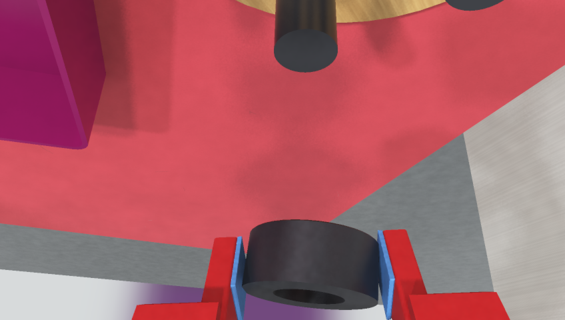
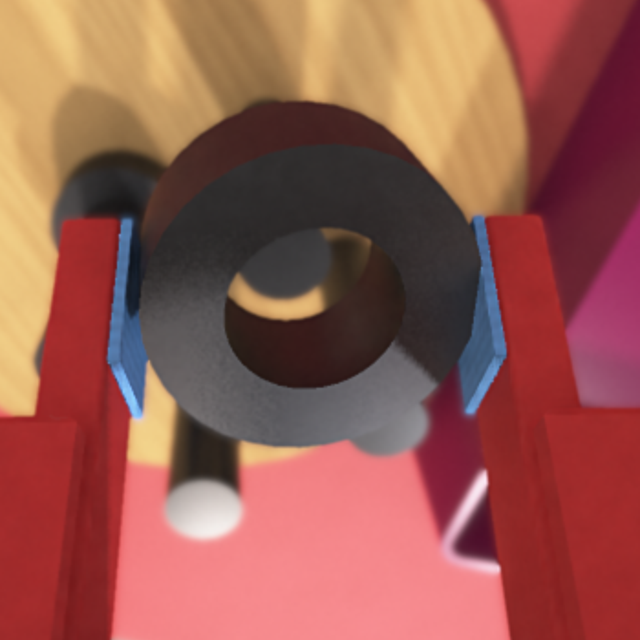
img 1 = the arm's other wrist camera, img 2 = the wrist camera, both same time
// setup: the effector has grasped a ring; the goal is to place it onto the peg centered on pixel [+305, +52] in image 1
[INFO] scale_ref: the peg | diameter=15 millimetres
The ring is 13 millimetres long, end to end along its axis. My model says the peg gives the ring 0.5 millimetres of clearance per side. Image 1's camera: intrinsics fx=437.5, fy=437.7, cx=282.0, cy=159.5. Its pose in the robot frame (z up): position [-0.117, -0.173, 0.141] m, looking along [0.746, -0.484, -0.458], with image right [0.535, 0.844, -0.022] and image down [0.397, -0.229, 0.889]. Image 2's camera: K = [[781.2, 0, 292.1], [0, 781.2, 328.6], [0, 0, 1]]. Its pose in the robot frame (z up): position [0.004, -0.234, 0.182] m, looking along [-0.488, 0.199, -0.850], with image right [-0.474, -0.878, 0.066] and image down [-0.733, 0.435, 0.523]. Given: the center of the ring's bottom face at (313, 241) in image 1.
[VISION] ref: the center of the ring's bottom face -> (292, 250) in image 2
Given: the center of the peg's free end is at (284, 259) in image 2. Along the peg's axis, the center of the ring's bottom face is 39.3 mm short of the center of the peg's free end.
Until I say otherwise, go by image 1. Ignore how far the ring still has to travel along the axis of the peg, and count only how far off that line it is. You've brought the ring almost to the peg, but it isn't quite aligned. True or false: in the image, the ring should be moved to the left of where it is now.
True

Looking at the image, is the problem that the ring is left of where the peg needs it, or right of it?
It's right of it.

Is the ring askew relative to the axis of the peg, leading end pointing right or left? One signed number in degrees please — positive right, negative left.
5

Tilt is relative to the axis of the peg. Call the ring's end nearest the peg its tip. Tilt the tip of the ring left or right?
Left

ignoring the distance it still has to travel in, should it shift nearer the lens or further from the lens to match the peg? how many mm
nearer the lens, 20.7 mm

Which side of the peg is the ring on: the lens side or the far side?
the far side
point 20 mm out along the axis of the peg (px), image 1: (305, 124)
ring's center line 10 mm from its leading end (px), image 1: (309, 284)
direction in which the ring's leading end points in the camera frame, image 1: [0.12, -0.89, 0.45]
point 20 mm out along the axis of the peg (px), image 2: (292, 325)
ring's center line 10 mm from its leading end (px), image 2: (310, 298)
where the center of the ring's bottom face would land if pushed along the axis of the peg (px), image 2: (274, 130)
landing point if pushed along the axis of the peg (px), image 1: (312, 102)
